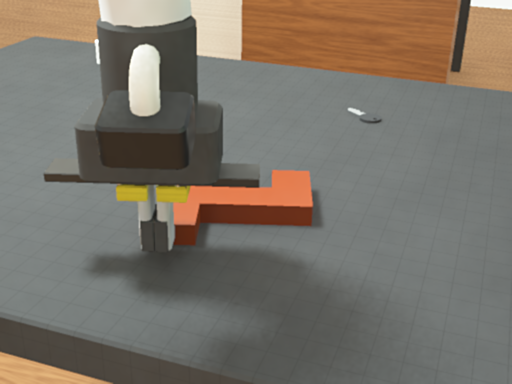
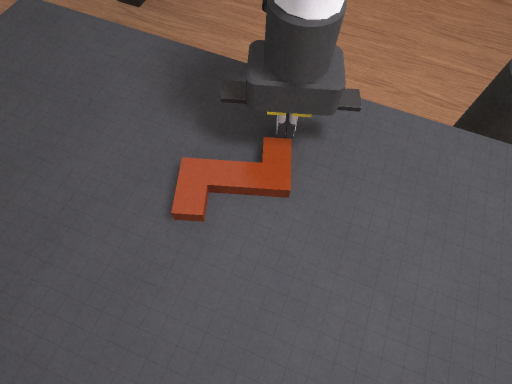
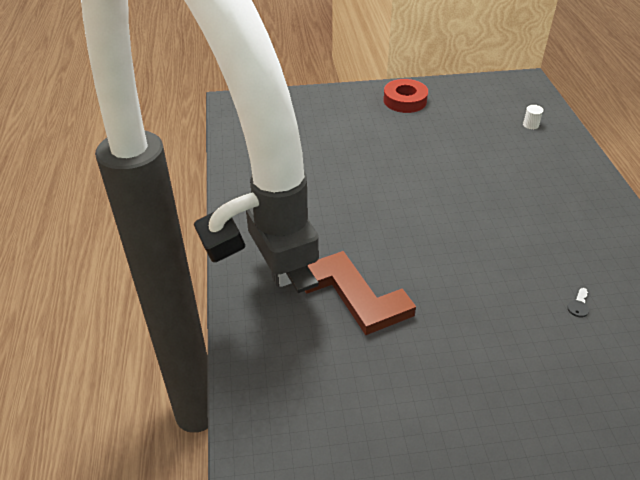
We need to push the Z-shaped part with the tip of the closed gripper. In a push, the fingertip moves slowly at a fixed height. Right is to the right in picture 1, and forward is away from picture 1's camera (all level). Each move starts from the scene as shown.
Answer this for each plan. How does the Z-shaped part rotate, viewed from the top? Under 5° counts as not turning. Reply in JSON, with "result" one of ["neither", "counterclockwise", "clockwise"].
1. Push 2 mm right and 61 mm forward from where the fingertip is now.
{"result": "clockwise"}
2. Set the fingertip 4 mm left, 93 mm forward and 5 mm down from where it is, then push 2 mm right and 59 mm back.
{"result": "counterclockwise"}
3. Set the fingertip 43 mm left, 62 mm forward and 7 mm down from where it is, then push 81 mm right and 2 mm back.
{"result": "neither"}
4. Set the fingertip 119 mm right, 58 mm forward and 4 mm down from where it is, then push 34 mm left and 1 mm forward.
{"result": "neither"}
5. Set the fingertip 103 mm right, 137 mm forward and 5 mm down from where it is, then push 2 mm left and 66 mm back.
{"result": "clockwise"}
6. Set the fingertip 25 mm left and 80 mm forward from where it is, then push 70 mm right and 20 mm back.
{"result": "neither"}
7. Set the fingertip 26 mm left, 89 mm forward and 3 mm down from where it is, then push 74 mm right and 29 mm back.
{"result": "counterclockwise"}
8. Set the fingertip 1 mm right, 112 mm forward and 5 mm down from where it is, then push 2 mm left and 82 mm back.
{"result": "counterclockwise"}
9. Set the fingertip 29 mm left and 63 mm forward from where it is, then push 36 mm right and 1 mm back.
{"result": "neither"}
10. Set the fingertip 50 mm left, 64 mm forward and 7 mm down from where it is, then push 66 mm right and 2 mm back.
{"result": "neither"}
